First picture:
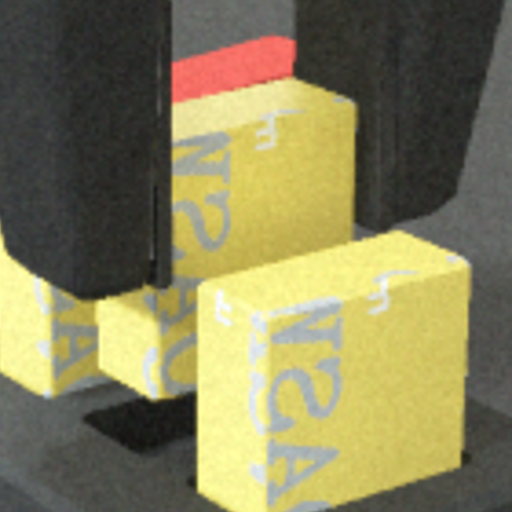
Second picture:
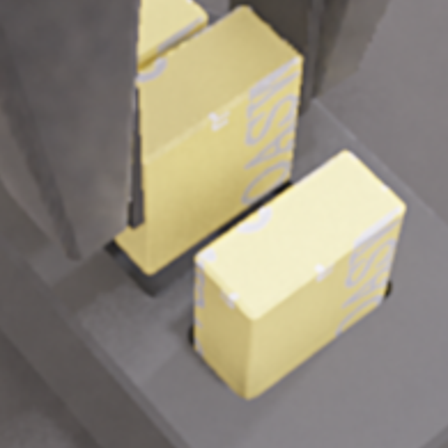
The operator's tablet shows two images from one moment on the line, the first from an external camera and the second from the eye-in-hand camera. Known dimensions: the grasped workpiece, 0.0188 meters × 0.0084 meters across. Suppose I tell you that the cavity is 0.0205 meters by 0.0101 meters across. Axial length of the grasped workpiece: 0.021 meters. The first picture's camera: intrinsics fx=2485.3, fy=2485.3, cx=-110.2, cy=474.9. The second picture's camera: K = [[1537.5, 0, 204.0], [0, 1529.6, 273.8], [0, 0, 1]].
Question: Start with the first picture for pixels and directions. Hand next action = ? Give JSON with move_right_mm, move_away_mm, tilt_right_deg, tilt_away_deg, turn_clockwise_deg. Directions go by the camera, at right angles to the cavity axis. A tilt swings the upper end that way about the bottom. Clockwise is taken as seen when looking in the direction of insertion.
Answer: {"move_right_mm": -0.6, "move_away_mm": -0.3, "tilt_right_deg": 0, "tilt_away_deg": 0, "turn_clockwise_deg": 0}
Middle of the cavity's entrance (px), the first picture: (217, 407)
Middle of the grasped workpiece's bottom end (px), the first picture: (224, 360)
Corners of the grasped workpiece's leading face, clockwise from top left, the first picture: (103, 371), (286, 321), (344, 349), (157, 402)
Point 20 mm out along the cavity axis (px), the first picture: (217, 167)
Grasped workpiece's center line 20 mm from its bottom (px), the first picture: (225, 117)
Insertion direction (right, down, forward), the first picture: [0.05, 0.90, 0.42]
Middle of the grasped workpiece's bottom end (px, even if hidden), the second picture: (195, 199)
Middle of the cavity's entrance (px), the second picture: (200, 216)
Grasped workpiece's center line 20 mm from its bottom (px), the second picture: (196, 83)
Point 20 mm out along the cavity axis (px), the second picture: (202, 105)
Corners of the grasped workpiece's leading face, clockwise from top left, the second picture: (103, 222), (238, 130), (285, 177), (149, 272)
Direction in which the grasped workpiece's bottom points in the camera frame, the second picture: [-0.01, 0.49, 0.87]
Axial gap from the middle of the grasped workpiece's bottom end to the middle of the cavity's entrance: 3.9 mm
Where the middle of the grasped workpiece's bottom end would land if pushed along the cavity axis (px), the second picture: (195, 218)
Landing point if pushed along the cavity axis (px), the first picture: (224, 405)
